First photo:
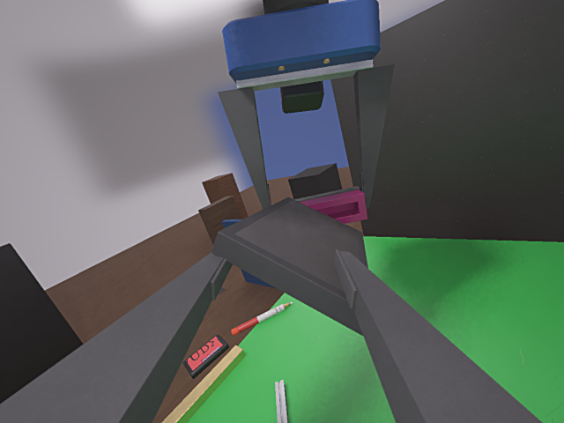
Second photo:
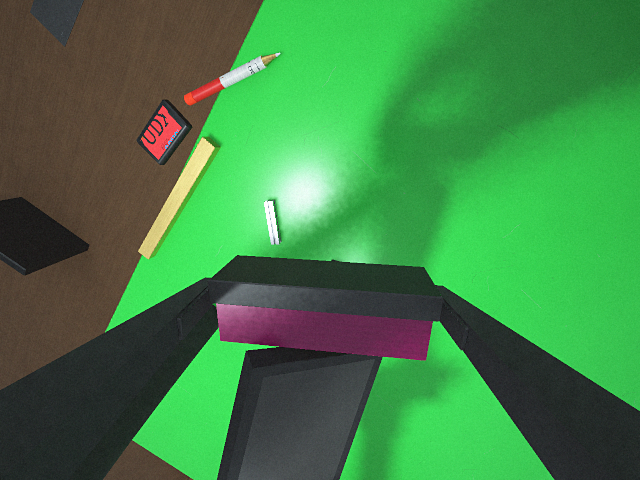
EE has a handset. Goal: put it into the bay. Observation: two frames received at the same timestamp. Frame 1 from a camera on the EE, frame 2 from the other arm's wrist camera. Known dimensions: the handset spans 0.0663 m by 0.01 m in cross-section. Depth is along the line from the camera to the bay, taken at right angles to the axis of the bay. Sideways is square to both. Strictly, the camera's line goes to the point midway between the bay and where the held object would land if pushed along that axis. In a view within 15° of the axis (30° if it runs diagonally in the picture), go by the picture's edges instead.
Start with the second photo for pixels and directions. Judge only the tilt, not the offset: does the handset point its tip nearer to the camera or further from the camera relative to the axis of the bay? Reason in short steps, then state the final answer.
Tip at (323, 349)
50 mm back along its center line: (296, 439)
If it were straight, that would be at (321, 432)
The difference has a component of 10.1 px nearer to the camera
At about 2.03 px/mm, that's 10.1 / 2.03 = 5.0 mm
Its back end leans asin(5.0 / 50) = 6° that way, so its tip points further from the camera
Final answer: further

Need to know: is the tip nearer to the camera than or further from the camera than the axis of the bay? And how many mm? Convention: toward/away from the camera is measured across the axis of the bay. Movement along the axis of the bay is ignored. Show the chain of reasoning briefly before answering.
The second photo: tip at (323, 349), bay at (322, 332)
The first photo: tip at (321, 219), bay at (319, 216)
Let g be the gap along the axis, d the offset away from the second photo's camera, and s the offset to the right in the second photo
s ≈ 0.7 mm
In the second photo it looks 6.9 mm out along the axis: 0.8 g - 0.6 d = 6.9
In the first photo it looks 3.2 mm out along the axis: 0.3 g + 0.92 d + 0.27 s = 3.2
Solving: g = 8.9 mm, d = 0.4 mm
Final answer: 0.4 mm further

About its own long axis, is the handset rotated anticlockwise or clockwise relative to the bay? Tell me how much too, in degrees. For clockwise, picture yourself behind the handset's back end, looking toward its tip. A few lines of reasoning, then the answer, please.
Across its tip, its midline runs from (249, 358) to (379, 342)
Matched to the bay, that would run from (251, 328) to (397, 371)
So it's rolled about 35° clockwise
Final answer: 35° clockwise

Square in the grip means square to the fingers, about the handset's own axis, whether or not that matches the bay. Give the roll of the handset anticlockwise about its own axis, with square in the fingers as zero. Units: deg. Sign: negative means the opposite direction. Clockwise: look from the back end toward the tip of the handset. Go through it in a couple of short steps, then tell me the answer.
Across its tip, its midline runs from (249, 358) to (379, 342)
Square in the fingers, that would run from (246, 339) to (392, 358)
So it's rolled about 21° clockwise
Final answer: -21

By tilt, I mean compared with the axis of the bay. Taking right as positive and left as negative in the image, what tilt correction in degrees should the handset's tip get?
-13°

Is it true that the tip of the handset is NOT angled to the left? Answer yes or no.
yes
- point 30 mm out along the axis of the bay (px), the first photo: (324, 227)
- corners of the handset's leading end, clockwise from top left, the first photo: (288, 196), (362, 232), (356, 242), (283, 207)
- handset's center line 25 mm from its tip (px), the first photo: (317, 226)
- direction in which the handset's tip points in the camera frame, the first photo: [0.27, -0.19, 0.94]
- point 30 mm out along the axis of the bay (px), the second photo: (320, 387)
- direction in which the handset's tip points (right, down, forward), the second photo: [0.25, -0.94, -0.22]
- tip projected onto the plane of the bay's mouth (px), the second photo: (324, 332)
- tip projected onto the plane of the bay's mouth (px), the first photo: (320, 216)
